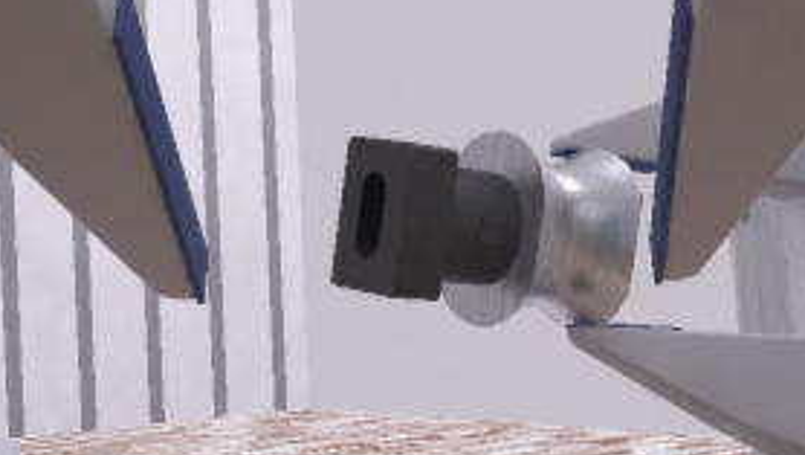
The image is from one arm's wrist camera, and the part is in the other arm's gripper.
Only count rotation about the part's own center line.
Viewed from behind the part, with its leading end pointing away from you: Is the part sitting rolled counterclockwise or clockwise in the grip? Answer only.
Counterclockwise

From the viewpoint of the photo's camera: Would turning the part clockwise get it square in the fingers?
No

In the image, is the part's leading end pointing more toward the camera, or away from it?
Toward

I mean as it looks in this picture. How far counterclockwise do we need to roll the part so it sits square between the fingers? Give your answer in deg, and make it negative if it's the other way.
17.7

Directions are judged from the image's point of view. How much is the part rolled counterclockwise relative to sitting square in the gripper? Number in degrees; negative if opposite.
-17.7
